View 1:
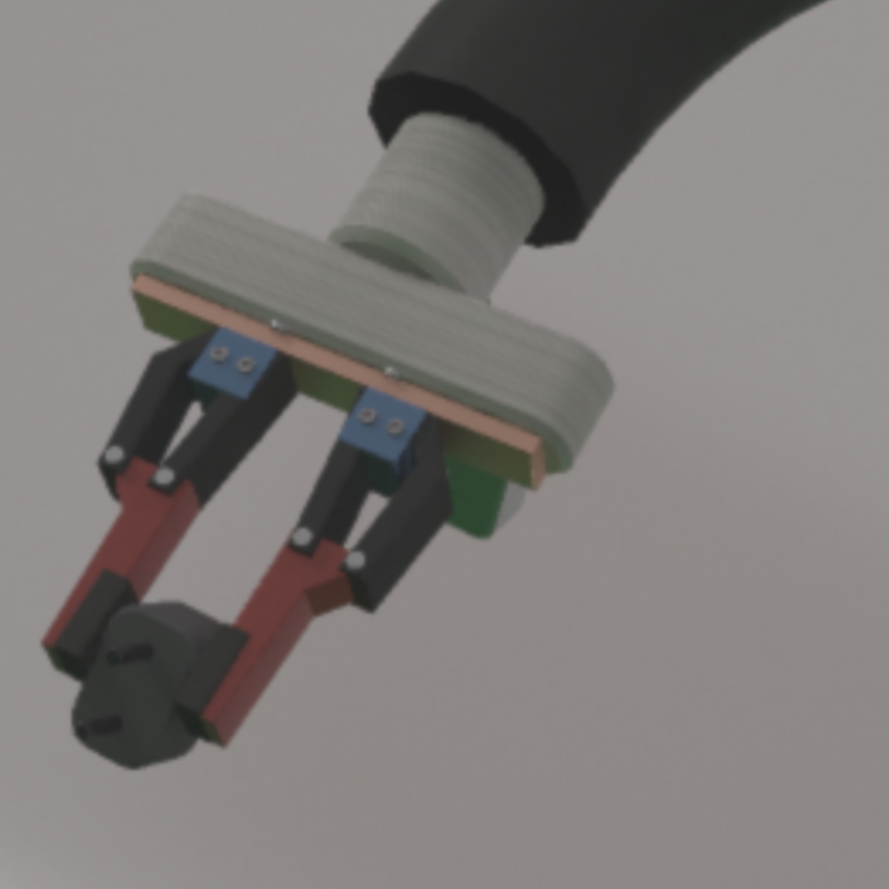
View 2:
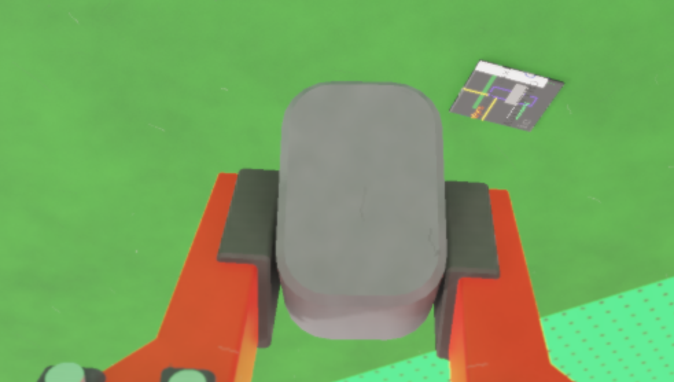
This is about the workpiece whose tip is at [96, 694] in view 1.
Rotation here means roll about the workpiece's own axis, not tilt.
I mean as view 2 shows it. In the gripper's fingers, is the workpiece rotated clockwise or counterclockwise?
Counterclockwise

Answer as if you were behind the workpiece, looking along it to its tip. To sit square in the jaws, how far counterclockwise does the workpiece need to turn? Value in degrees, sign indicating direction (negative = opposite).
-2.8
